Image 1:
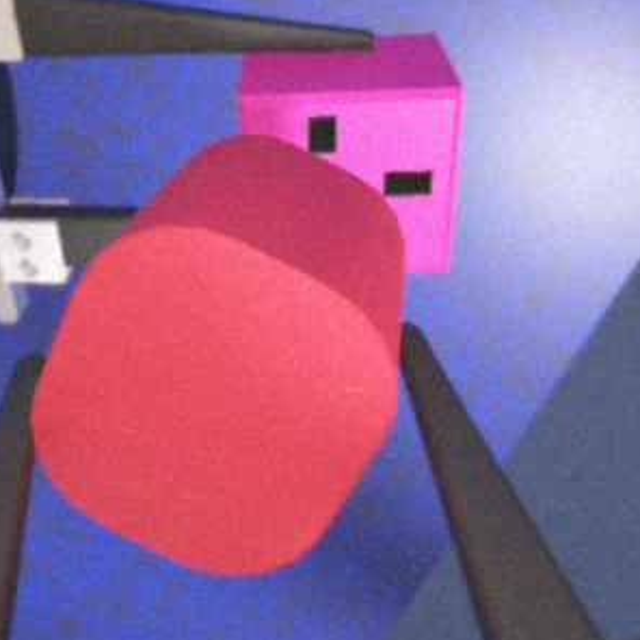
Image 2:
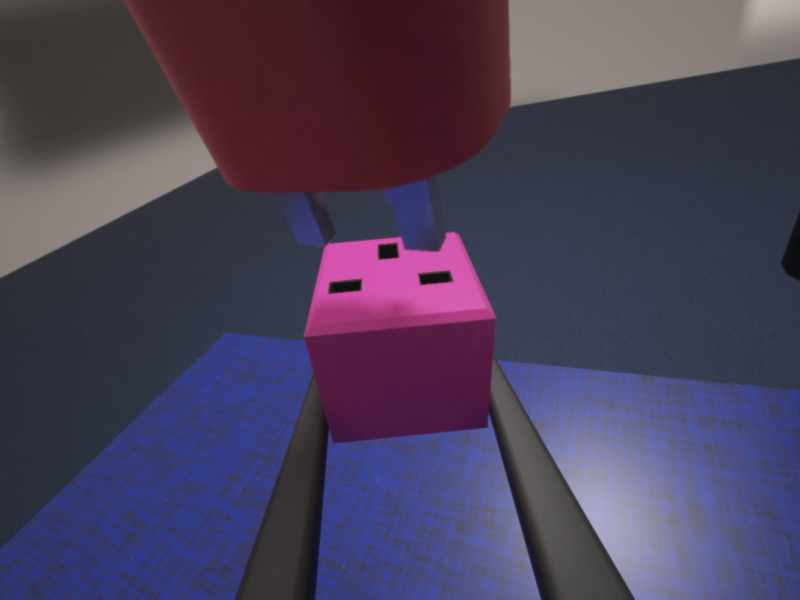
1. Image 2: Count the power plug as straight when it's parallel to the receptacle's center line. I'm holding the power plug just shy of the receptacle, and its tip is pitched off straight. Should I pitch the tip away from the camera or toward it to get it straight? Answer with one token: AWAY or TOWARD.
TOWARD
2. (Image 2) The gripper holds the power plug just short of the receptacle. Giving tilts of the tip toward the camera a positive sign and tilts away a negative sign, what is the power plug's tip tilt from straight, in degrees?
-8°
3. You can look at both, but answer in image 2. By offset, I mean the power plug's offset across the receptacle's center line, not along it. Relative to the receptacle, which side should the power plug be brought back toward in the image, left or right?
Left
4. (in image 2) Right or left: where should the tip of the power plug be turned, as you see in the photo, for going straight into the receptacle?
left
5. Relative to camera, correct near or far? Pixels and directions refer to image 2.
Far
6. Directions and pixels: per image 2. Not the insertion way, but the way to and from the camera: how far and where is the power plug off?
18 mm too close to the camera
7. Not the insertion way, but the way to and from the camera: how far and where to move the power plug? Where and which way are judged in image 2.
18 mm farther from the camera
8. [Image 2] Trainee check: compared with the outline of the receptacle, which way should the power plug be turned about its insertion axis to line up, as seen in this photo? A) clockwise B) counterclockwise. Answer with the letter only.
B
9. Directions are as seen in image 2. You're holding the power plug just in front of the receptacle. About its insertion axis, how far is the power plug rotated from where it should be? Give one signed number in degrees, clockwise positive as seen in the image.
+26°
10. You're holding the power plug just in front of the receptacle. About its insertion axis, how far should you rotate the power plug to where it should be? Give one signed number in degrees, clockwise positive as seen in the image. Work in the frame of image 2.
-26°
